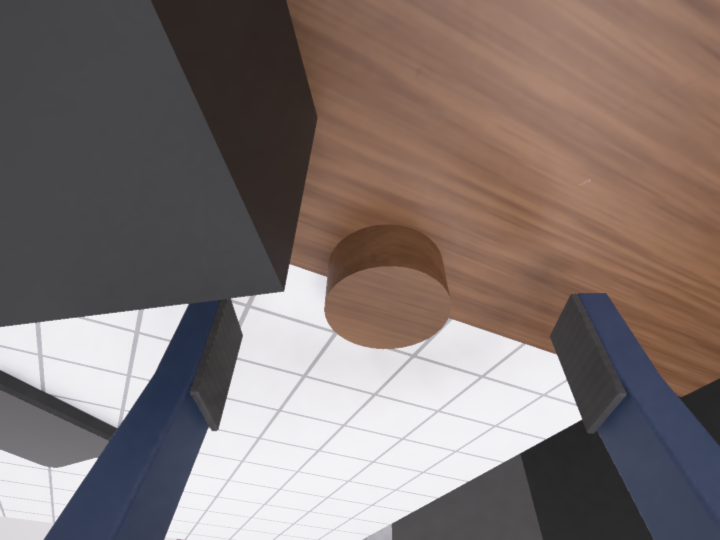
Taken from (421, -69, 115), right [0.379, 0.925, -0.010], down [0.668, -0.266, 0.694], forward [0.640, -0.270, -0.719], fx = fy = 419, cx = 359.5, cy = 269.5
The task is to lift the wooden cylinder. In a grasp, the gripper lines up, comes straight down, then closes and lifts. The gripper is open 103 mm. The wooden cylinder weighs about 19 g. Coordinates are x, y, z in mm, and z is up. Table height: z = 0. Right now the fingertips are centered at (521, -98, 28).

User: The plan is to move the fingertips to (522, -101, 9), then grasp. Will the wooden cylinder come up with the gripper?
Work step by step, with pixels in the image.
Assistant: Open fingertips: (242, 278) and (530, 278)
Their height above the table: 9 mm
Way in: clear.
The fingers overlap it by 12 mm from their tips.
Width at the pads: 43 mm
Once gripped, the pads press on it head-on.
Weight: about 19 g
Center of mass: (386, 289), 4 mm horizontally from the middle of where it's gripped
The pads can hold that.
Answer: Yes.
